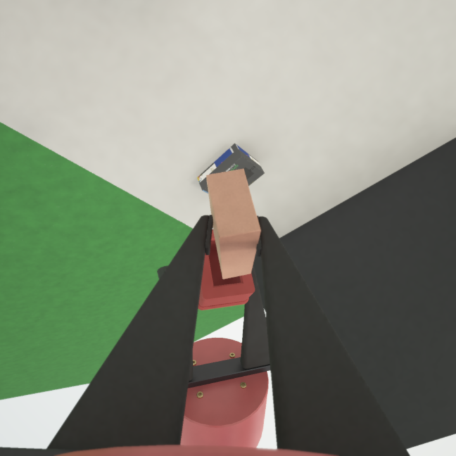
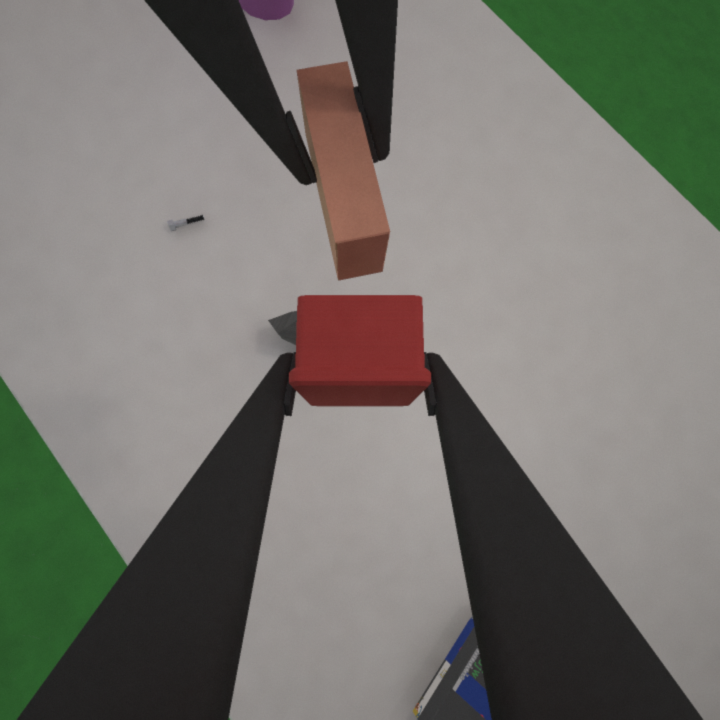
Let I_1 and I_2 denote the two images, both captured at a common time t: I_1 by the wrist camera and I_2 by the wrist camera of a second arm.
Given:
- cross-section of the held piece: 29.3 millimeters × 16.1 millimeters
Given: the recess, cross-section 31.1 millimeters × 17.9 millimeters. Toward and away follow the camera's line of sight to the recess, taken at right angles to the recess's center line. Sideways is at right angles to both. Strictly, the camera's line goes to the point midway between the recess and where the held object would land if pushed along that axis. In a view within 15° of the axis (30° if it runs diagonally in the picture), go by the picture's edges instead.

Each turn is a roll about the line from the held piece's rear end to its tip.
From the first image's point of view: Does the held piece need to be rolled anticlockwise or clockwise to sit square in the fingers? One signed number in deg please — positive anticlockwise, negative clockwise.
-13
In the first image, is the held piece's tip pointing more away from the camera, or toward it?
Away
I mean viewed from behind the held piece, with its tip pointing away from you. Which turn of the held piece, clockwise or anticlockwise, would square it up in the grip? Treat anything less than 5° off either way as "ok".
Clockwise
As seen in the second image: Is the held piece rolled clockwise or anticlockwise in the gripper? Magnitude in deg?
Clockwise, 13°
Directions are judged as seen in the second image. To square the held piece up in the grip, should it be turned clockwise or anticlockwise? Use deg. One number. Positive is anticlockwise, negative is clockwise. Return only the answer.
13
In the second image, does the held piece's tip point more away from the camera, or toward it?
Toward
